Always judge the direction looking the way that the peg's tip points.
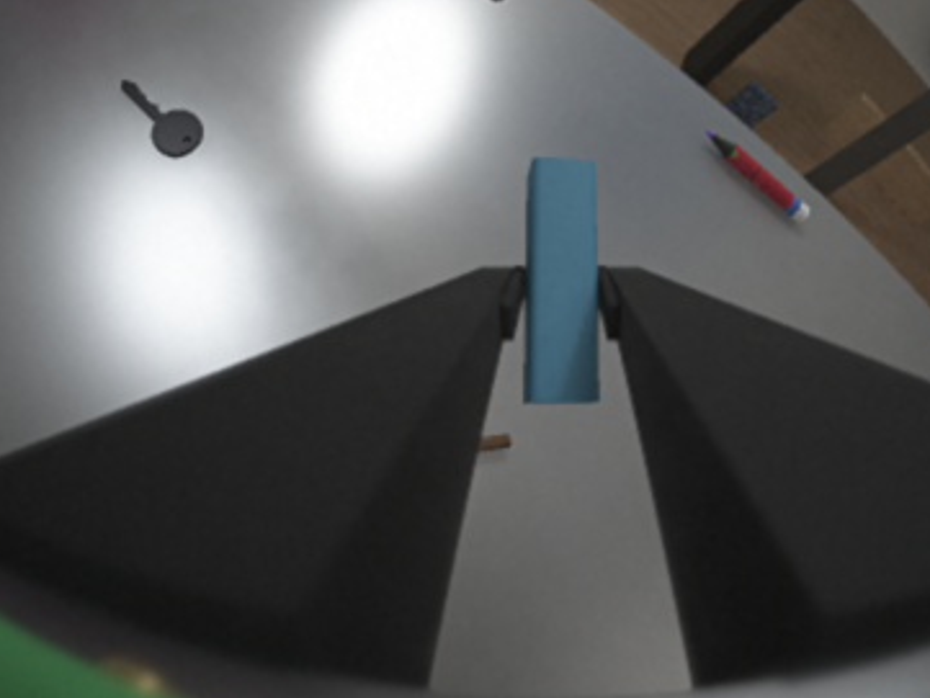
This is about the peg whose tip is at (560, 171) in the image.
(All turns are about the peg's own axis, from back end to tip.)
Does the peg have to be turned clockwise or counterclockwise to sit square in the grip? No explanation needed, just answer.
Counterclockwise
